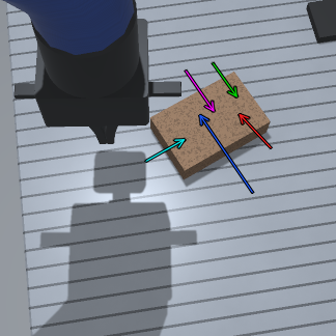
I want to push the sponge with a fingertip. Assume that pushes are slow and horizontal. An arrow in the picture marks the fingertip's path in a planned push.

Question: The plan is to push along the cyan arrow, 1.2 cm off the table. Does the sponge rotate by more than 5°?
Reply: No.
